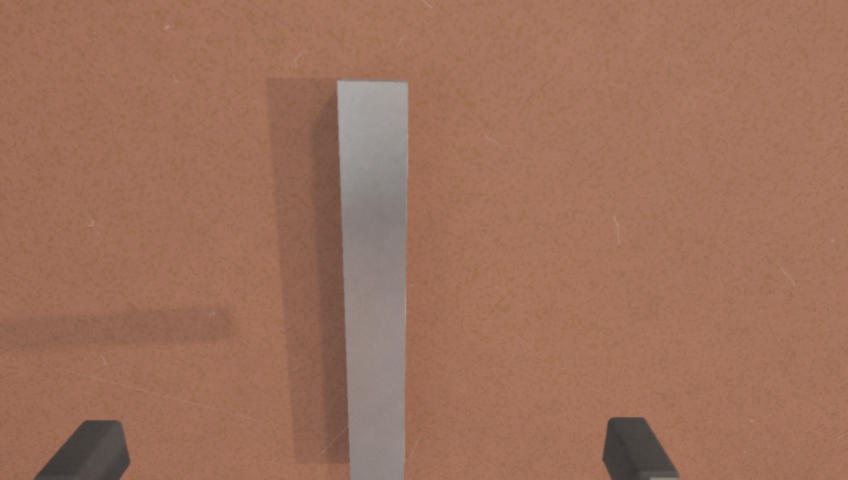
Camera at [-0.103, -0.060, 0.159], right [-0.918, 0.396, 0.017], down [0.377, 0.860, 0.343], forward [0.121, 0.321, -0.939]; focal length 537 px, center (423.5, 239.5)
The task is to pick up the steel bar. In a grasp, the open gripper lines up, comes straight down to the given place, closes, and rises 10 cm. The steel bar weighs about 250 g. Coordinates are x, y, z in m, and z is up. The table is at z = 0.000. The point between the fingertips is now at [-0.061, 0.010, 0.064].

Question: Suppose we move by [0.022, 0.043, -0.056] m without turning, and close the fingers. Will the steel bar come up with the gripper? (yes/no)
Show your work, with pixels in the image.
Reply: Open fingertips: [226, 441] and [525, 439]
Their height above the table: 0.008 m
Way in: clear.
The fingers overlap it by 0.005 m from their tips.
Width at the pads: 0.017 m
Once gripped, the pads press on it head-on.
Weight: about 250 g
Center of mass: [376, 302], 0.052 m horizontally from the middle of where it's gripped
The pads can hold that.
Answer: yes
